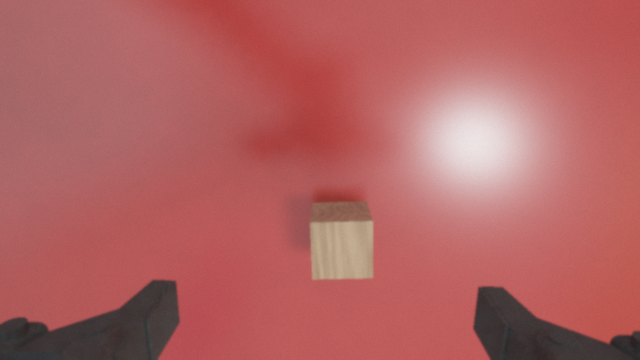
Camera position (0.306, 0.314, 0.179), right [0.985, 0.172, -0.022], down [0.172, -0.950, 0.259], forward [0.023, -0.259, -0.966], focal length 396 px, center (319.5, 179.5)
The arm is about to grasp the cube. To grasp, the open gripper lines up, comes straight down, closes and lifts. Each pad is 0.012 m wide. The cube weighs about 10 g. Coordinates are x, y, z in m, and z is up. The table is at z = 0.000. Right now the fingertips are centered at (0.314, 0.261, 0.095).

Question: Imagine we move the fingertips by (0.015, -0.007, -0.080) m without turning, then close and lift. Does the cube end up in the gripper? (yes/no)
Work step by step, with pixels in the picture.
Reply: Open fingertips: (276, 219) and (438, 222)
Their height above the table: 0.015 m
Way in: clear.
The fingers overlap it by 0.011 m from their tips.
Width at the pads: 0.025 m
Once gripped, the pads press on it head-on.
Weight: about 10 g
Center of mass: (341, 238), 0.010 m horizontally from the middle of where it's gripped
The pads can hold that.
Answer: yes
